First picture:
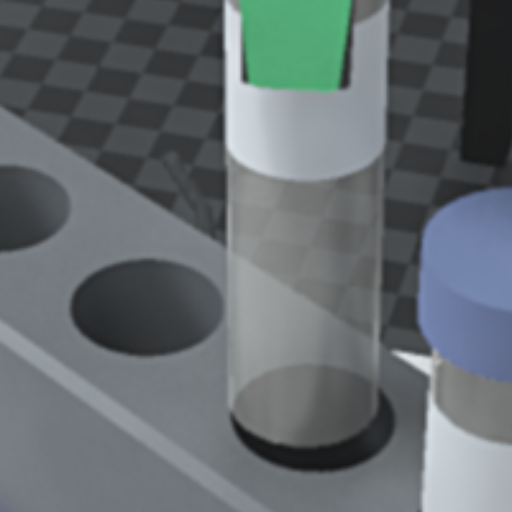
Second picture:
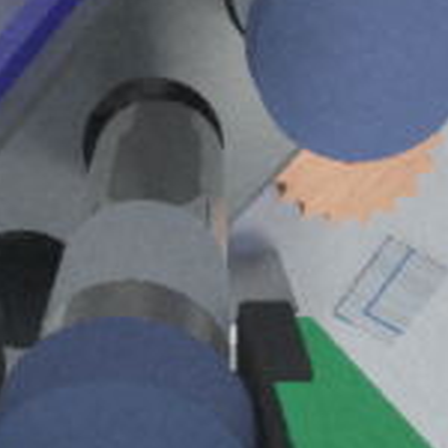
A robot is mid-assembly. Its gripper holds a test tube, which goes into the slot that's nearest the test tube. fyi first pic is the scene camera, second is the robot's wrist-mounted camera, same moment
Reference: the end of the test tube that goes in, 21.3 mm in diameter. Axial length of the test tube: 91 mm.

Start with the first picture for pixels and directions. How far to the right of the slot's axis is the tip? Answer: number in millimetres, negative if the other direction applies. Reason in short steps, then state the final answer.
Tip at [302, 406], slot at [312, 417]
Gap along the axis ≈ 2.8 mm
Pushed straight in, it lands at [302, 420]
Its miss has a component of 10.3 px left
Scale that way ≈ 6.96 px/mm
Offset = 10.3 / 6.96 = 1.5 mm
Final answer: -1.5
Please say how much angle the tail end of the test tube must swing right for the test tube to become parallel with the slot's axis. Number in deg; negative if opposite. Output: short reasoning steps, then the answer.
Tip at [302, 406]
30 mm back along its center line: [304, 232]
If it were straight, that would be at [307, 242]
The difference has a component of 3.4 px left
At about 7.29 px/mm, that's 3.4 / 7.29 = 0.5 mm
Its tail end leans asin(0.5 / 30) = 1° that way, so its tip points right
Final answer: 1
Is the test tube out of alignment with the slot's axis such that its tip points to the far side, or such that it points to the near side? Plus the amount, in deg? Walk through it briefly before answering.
Tip at [302, 406]
30 mm back along its center line: [304, 232]
If it were straight, that would be at [307, 242]
The difference has a component of 10.2 px to the far side
At about 4.42 px/mm, that's 10.2 / 4.42 = 2.3 mm
Its tail end leans asin(2.3 / 30) = 4° that way, so its tip points to the near side
Final answer: near side, 4°
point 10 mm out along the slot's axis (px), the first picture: [314, 364]
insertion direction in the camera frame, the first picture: [0.06, 0.82, 0.57]
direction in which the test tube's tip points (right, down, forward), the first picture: [0.07, 0.86, 0.51]
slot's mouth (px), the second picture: [152, 146]
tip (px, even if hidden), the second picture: [158, 160]
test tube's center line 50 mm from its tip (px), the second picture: [141, 294]
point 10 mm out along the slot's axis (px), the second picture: [154, 165]
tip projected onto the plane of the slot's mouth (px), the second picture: [158, 154]
